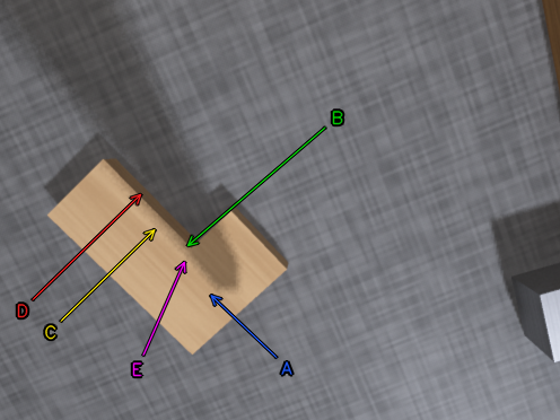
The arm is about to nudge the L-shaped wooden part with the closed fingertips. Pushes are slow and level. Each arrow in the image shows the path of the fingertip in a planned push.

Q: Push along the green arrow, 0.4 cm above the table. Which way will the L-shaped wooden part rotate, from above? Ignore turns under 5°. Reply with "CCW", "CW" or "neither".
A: neither
